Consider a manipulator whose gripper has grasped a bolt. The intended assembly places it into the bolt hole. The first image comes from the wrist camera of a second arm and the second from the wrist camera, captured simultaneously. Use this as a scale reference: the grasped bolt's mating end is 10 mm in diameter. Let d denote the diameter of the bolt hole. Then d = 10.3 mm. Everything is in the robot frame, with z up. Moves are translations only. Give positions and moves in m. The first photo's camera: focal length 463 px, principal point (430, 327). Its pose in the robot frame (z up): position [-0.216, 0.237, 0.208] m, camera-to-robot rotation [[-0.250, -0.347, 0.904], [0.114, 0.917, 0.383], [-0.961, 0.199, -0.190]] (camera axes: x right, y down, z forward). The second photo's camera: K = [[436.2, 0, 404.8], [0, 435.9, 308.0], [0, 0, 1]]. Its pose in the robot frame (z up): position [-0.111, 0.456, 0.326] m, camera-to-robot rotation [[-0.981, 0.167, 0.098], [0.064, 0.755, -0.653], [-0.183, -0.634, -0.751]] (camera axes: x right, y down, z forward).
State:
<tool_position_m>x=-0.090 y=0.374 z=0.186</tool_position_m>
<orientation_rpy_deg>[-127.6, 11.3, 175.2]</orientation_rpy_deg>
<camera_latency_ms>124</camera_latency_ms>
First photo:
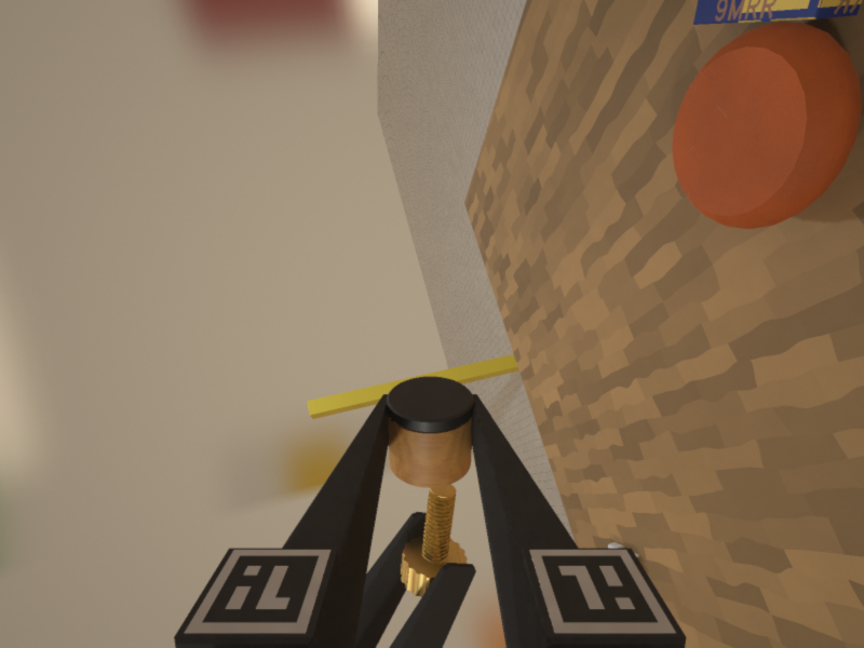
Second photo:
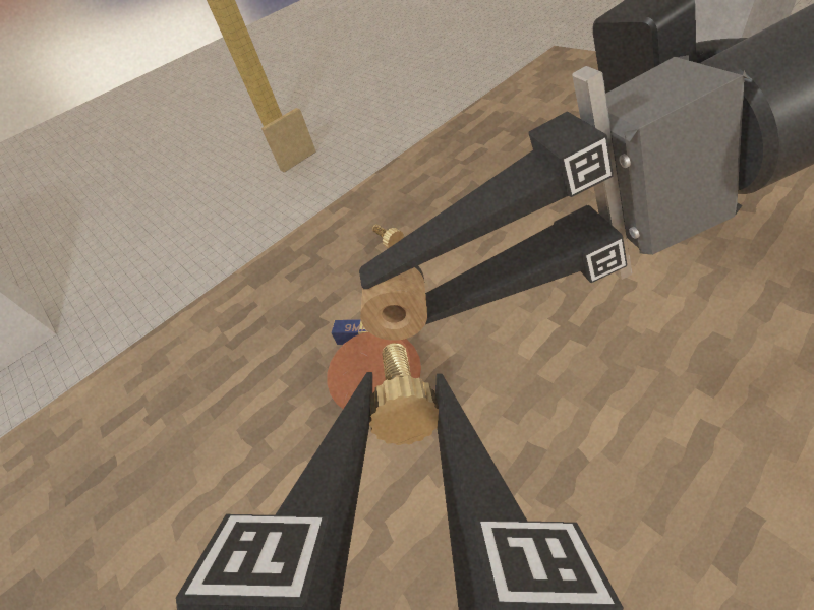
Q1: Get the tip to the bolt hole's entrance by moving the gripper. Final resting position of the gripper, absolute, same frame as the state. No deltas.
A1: x=-0.091 y=0.359 z=0.189
